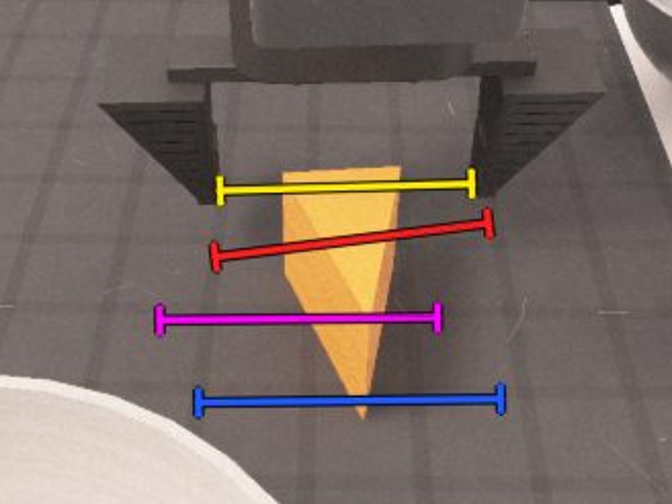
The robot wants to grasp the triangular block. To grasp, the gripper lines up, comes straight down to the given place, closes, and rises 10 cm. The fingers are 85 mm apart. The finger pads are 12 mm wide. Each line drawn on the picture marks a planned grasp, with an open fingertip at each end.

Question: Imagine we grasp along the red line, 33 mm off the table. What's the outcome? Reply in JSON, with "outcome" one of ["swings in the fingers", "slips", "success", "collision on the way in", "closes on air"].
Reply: {"outcome": "success"}
